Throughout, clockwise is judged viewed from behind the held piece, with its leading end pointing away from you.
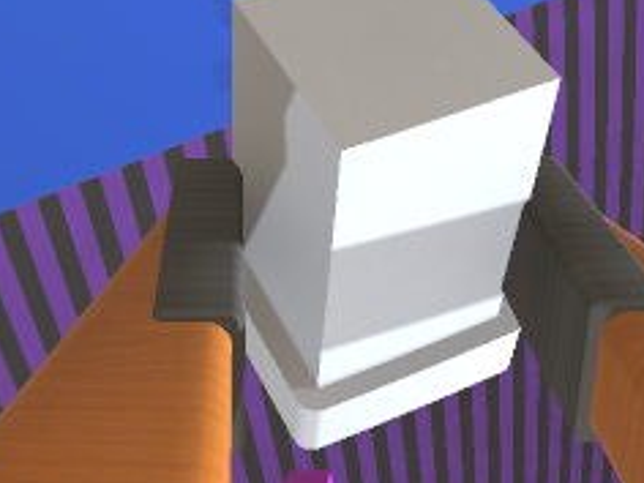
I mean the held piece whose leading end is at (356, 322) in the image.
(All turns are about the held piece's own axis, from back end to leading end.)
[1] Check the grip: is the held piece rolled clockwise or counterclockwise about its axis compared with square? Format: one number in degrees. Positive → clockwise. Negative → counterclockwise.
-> -23.7
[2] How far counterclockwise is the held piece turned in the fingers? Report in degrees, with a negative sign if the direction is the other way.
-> 23.7
